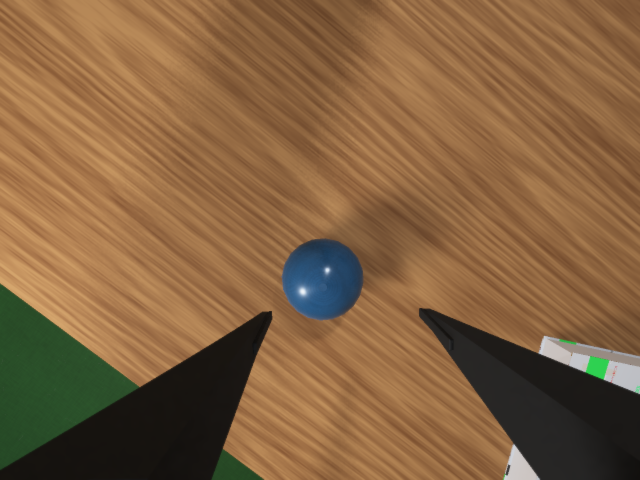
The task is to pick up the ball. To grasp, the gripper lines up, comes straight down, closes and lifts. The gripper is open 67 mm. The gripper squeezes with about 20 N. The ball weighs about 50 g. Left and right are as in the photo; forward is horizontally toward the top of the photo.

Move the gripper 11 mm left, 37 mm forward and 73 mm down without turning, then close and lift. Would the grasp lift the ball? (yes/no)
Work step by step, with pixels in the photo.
Open fingertips: (269, 226) and (373, 224)
Their height above the table: 33 mm
Way in: clear.
Between the pads: nothing. They close 8 mm to the side of it.
Answer: no

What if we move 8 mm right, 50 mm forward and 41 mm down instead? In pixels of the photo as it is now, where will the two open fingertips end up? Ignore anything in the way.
(294, 205) and (415, 202)

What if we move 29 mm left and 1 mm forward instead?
(209, 313) and (356, 310)

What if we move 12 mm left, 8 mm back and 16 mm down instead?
(253, 321) and (386, 319)

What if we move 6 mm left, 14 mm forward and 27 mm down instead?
(267, 273) and (394, 271)
